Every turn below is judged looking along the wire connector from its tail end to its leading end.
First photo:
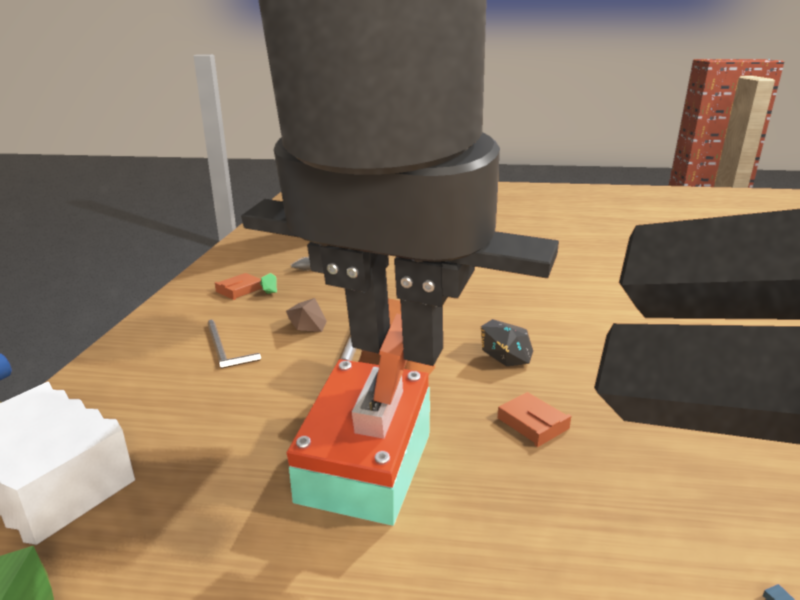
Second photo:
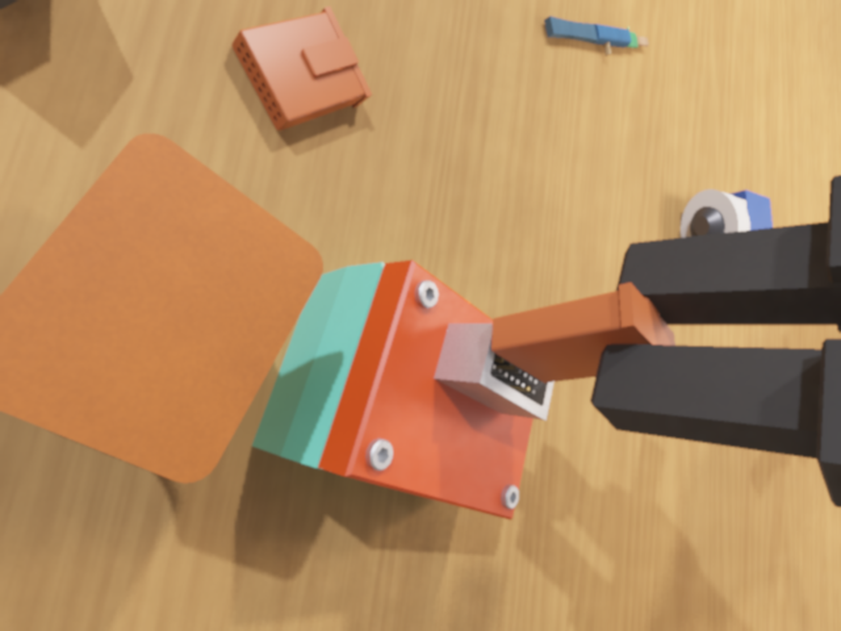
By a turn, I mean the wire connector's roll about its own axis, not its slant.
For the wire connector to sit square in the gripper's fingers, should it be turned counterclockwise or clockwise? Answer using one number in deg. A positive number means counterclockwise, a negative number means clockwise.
-8
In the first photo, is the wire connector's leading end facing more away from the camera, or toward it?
away
